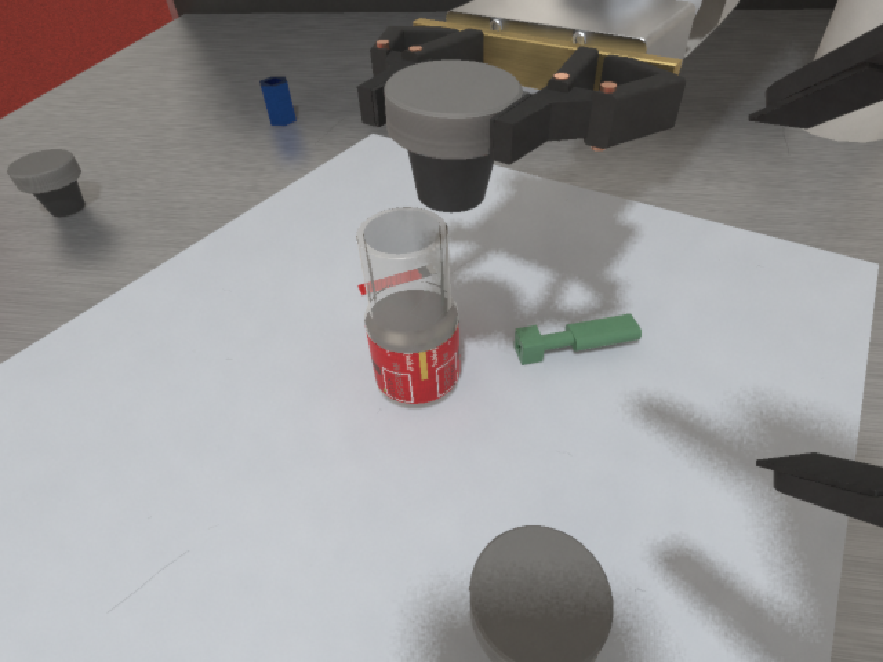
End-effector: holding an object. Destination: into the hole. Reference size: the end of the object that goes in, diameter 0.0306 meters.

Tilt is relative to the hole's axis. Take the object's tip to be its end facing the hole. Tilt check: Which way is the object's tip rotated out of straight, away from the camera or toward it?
The tip is rotated 2° away from the camera.
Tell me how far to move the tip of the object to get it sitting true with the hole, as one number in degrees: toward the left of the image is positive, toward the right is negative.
-3°
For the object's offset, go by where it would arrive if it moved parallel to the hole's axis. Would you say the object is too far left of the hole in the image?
No
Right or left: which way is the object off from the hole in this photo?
It's off to the right.
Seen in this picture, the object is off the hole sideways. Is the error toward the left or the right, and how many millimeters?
Toward the right, 20 mm
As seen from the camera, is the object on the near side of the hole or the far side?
near
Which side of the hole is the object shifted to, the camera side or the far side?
The camera side, 10 mm.
